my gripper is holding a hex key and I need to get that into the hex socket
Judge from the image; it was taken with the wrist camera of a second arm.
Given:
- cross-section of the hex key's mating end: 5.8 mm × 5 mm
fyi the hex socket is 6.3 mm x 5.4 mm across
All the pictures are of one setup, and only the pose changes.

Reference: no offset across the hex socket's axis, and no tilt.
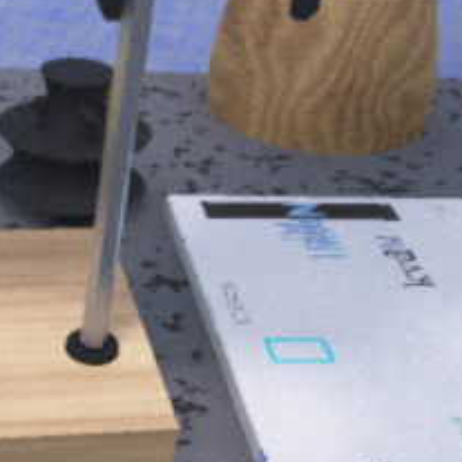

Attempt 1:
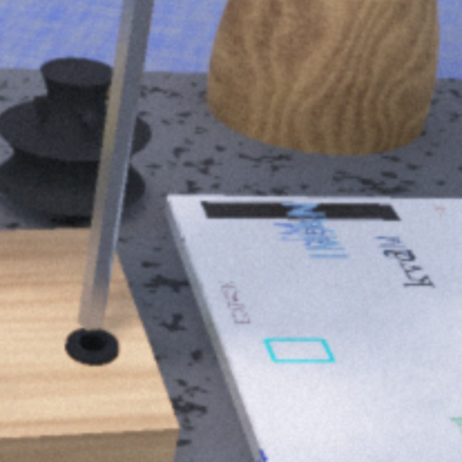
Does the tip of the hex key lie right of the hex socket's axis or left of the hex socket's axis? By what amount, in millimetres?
Left, 1.1 mm
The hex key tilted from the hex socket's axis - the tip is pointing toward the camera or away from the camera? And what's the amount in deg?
Toward, 1°
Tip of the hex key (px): (90, 323)
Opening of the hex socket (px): (92, 342)
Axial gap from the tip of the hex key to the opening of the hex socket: 5.4 mm

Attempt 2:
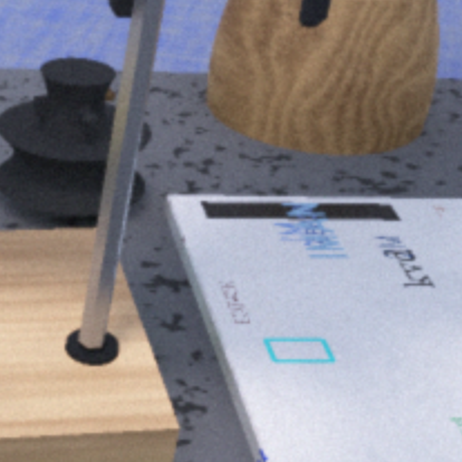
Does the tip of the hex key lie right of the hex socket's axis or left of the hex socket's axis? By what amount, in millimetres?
Left, 0.3 mm
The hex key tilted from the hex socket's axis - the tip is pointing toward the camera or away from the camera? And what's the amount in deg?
0°
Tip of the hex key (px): (91, 341)
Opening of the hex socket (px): (92, 342)
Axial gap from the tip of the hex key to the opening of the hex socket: 2.0 mm

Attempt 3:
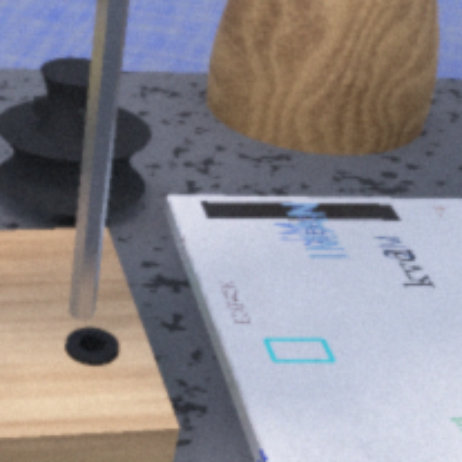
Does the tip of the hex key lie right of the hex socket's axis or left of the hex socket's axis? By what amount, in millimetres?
Left, 3.1 mm
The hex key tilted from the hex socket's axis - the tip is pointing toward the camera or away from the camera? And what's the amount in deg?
Away, 6°
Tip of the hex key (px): (81, 312)
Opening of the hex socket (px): (92, 342)
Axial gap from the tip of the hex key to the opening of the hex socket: 8.3 mm

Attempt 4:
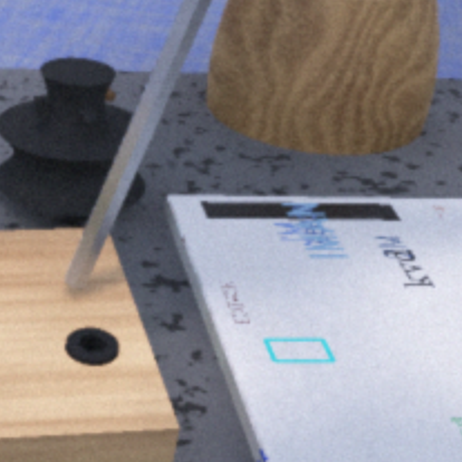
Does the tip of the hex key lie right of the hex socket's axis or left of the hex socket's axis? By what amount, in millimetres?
Left, 5.7 mm
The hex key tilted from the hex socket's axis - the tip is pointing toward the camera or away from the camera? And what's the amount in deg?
Toward, 5°
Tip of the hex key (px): (74, 282)
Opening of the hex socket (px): (92, 342)
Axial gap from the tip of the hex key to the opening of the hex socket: 1.1 mm

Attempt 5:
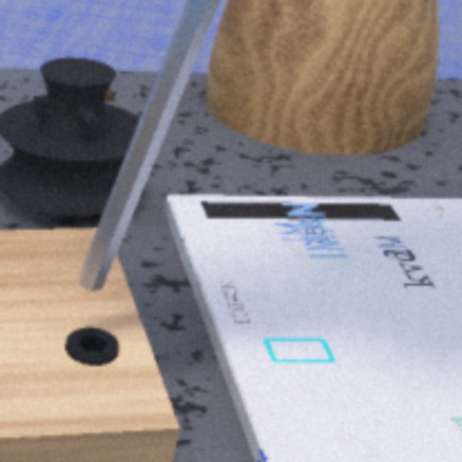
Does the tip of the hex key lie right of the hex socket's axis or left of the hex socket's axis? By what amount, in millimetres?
Left, 2.3 mm
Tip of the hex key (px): (89, 284)
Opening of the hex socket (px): (92, 342)
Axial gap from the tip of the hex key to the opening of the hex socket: 12.5 mm
